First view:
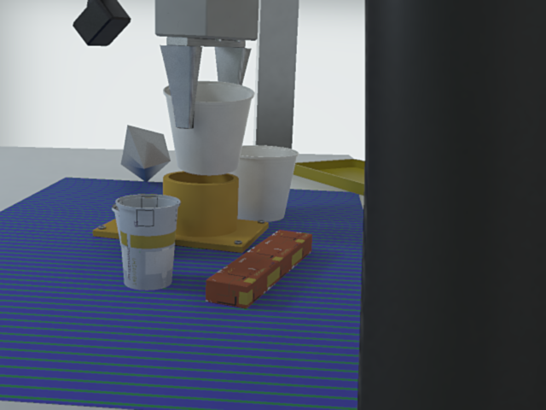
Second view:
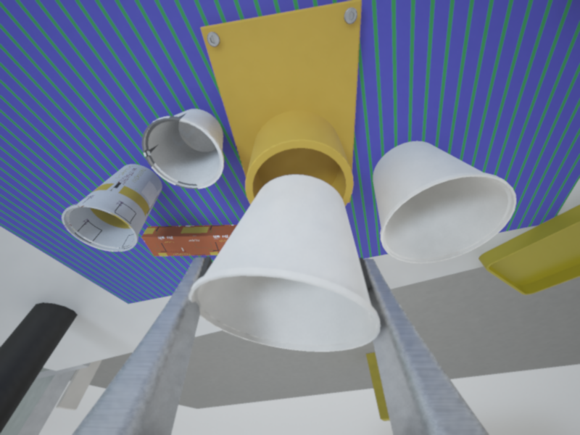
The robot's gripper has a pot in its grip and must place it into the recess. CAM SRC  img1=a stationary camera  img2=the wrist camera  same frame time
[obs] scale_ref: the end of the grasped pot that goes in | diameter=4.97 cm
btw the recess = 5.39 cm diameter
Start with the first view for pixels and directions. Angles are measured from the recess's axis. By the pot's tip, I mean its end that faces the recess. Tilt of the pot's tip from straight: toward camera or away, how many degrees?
Away, 10°
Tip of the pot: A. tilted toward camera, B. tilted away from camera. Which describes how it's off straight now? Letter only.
B
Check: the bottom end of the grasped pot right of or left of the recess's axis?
Right
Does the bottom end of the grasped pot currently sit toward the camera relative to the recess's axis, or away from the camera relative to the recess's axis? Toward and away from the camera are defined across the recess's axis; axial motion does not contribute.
Toward
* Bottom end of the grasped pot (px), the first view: x=207, y=164
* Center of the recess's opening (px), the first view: x=201, y=177
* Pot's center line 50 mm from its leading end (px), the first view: x=208, y=105
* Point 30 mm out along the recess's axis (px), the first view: x=201, y=140
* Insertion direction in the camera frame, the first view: [-0.04, 0.97, 0.22]
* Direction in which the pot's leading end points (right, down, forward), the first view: [-0.05, 0.92, 0.38]
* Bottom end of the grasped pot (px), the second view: x=299, y=211
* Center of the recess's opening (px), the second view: x=299, y=191
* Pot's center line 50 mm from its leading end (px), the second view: x=285, y=295
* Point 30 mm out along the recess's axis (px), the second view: x=301, y=228
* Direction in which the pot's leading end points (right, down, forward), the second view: [0.14, -0.72, 0.68]
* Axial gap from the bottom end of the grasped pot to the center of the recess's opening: 10.8 mm
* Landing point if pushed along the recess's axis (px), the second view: x=298, y=199
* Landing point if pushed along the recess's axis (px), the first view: x=207, y=177
